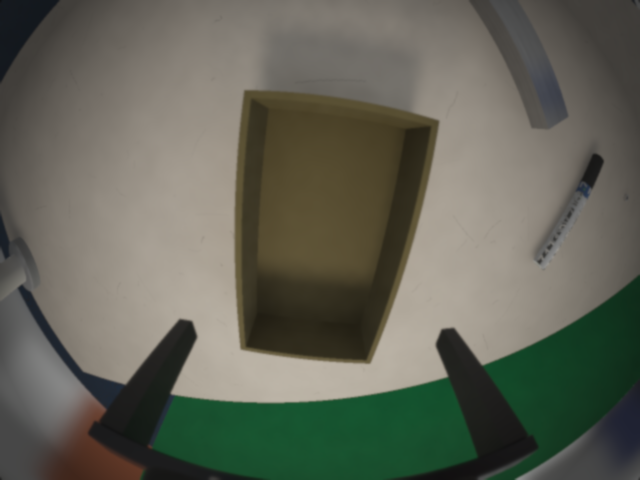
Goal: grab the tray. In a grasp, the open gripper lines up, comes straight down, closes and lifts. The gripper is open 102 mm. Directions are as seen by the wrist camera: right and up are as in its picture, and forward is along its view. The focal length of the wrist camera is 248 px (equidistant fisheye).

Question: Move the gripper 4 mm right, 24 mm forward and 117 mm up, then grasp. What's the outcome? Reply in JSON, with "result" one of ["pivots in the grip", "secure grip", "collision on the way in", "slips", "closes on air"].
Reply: {"result": "slips"}
